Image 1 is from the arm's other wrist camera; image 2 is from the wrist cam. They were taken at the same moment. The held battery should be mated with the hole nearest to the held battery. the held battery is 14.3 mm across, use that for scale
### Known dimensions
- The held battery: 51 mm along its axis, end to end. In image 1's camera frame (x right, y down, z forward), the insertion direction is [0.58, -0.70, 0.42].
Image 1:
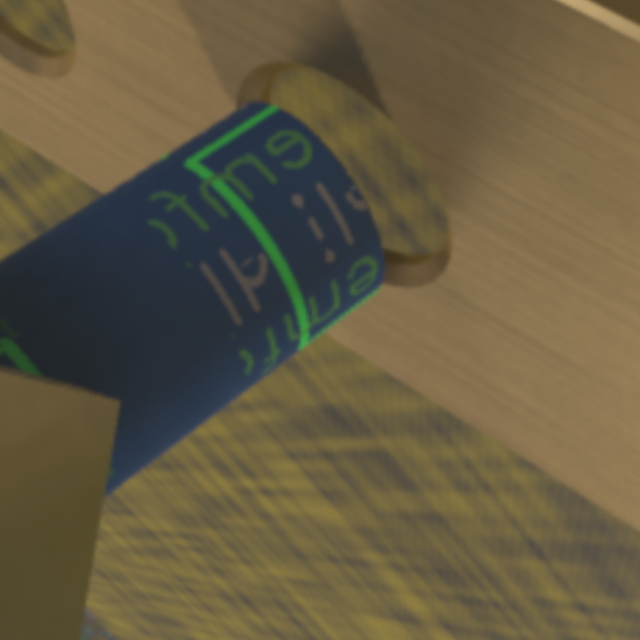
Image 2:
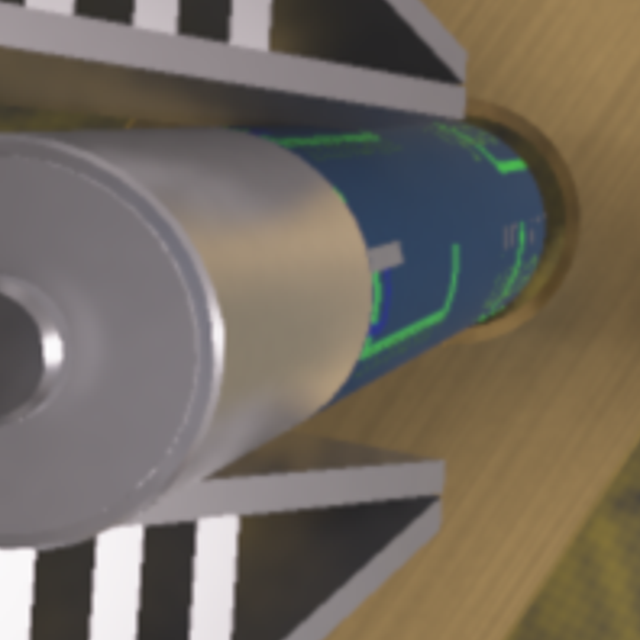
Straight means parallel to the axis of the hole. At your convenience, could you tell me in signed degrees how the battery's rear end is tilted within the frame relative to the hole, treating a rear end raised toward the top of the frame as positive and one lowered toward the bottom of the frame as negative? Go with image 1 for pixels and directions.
+8°
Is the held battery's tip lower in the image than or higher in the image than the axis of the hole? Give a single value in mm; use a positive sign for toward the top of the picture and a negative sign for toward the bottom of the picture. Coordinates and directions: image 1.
+0.4
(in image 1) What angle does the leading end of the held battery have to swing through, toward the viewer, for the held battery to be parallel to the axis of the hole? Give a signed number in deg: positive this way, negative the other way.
-5
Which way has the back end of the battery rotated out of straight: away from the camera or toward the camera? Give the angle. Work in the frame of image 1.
Away from the camera, 5°
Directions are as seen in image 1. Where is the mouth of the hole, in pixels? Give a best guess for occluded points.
[341, 181]
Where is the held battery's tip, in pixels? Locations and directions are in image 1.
[312, 200]
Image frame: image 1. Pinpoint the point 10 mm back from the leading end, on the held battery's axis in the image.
[189, 285]
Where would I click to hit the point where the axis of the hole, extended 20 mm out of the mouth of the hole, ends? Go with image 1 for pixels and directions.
[128, 390]
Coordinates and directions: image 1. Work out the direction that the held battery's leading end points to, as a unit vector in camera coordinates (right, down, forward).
[0.71, -0.60, 0.38]
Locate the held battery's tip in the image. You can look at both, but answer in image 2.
[441, 223]
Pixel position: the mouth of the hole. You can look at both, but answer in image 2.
[452, 220]
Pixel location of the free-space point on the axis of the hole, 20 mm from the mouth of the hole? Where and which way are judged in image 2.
[386, 200]
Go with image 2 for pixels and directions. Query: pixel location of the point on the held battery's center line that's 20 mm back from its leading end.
[333, 253]
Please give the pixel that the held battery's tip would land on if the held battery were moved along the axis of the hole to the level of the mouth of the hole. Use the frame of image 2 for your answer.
[448, 225]
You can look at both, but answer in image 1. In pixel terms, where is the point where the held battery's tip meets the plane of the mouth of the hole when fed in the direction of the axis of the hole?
[335, 177]
